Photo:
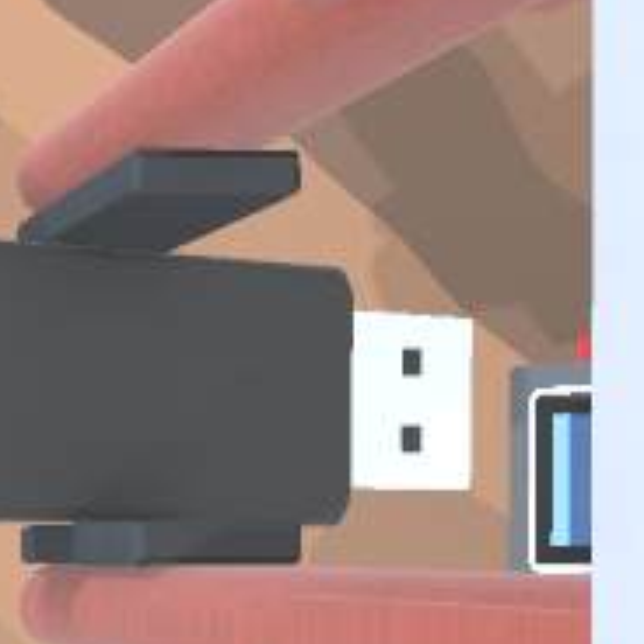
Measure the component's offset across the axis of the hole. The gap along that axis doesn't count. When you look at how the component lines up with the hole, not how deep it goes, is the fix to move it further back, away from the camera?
No

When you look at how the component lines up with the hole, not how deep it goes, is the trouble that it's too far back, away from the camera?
Yes

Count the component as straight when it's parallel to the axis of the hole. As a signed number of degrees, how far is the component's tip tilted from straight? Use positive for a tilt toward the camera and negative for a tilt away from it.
+12.4°

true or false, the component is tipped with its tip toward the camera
true

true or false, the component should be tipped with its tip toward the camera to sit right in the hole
false

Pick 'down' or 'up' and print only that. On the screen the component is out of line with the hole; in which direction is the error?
up
